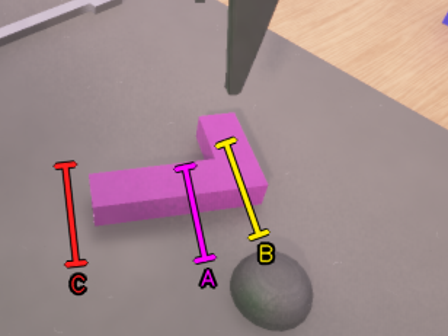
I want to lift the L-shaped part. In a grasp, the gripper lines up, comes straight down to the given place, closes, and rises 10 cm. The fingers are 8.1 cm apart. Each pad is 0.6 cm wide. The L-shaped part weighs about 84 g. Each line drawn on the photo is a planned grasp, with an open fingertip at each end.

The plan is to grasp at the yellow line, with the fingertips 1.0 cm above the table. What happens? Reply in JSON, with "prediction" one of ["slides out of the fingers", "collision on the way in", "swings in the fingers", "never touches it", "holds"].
{"prediction": "collision on the way in"}
